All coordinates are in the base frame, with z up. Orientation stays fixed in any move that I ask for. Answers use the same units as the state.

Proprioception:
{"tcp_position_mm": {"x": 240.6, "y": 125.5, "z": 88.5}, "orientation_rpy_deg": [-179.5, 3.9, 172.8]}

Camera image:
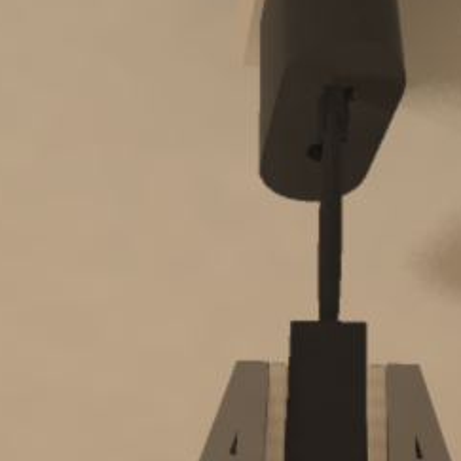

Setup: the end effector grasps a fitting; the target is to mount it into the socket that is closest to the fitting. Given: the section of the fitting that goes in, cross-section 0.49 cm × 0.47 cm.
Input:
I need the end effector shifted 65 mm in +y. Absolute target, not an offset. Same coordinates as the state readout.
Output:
{"x": 240.6, "y": 190.5, "z": 88.5}
